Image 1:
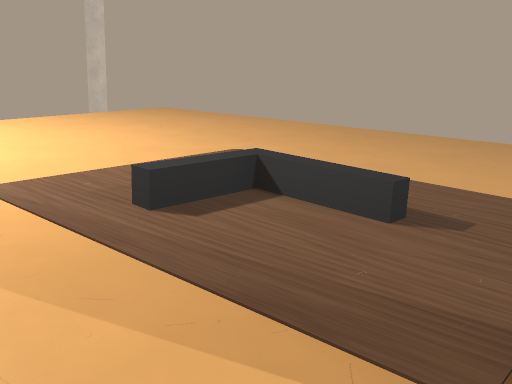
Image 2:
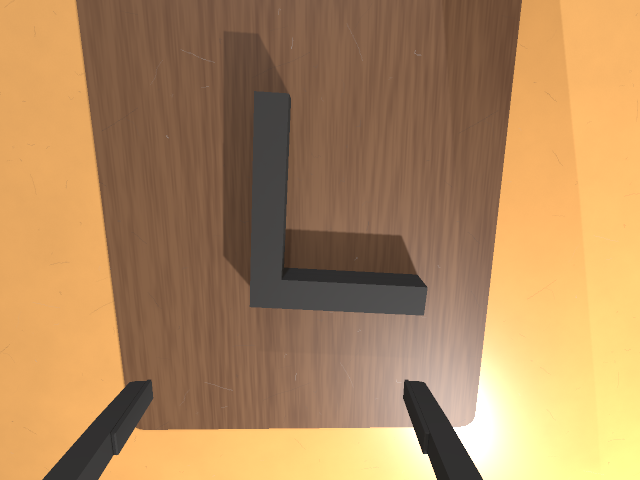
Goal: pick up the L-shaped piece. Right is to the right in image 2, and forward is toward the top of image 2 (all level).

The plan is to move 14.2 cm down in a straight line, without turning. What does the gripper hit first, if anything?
Nothing
